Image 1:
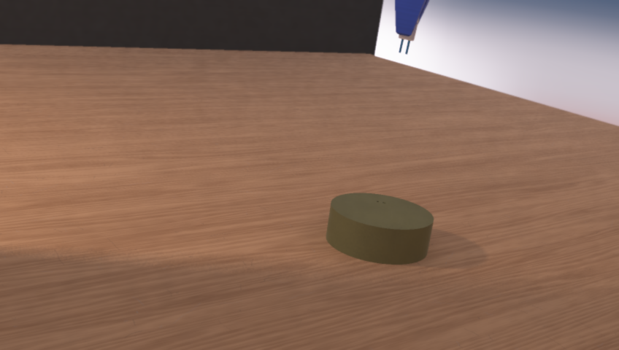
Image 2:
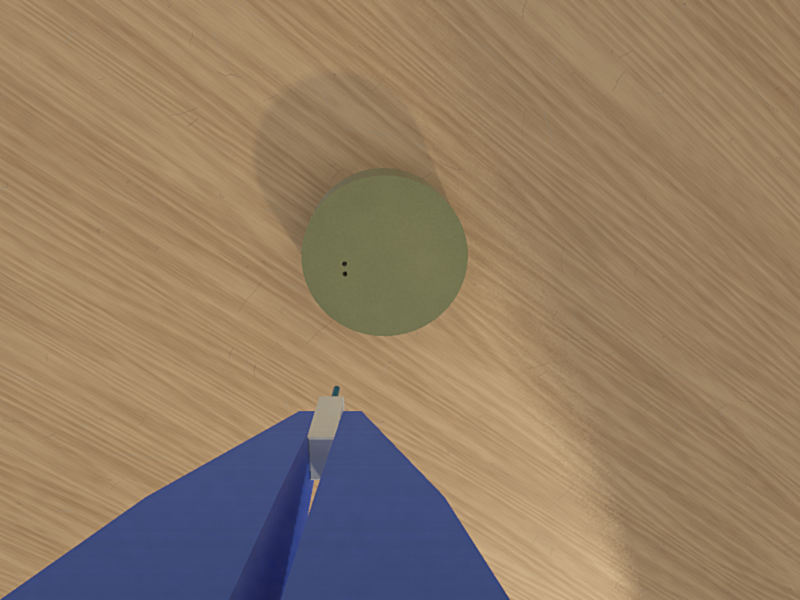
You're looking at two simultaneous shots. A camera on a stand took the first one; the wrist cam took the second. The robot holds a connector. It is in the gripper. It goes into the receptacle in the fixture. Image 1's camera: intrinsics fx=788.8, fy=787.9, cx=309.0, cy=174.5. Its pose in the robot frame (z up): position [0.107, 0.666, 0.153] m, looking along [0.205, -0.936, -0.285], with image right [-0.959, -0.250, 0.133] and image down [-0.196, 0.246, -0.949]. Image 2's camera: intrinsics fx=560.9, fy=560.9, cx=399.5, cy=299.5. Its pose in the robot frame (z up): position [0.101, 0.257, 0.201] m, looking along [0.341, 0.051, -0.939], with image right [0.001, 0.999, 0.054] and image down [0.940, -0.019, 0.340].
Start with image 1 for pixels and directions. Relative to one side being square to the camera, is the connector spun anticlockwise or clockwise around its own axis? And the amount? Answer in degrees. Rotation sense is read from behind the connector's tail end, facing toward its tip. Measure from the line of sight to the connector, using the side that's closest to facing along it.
Can't tell exactly from this view: probably between 28° clockwise and 22° anticlockwise. A closer look or another angle would help.
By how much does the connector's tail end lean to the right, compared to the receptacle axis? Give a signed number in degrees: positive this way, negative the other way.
3
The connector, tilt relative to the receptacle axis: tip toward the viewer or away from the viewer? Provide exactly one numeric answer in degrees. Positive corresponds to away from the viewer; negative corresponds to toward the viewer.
-3
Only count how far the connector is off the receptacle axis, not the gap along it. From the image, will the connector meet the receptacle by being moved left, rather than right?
No
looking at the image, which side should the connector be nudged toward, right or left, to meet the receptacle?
right
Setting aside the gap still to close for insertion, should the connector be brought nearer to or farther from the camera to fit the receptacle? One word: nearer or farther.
farther
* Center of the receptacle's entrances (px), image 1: (381, 202)
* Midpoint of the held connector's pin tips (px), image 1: (402, 53)
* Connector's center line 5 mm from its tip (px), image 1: (405, 44)
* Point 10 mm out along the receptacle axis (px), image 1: (383, 185)
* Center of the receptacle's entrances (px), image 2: (344, 268)
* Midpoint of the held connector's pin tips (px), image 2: (336, 396)
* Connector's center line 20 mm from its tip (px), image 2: (323, 452)
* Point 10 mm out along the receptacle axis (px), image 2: (343, 277)
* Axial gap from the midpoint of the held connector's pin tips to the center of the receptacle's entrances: 83.0 mm
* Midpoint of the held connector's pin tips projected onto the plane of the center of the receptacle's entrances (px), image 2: (349, 273)
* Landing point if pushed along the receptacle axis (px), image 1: (377, 202)
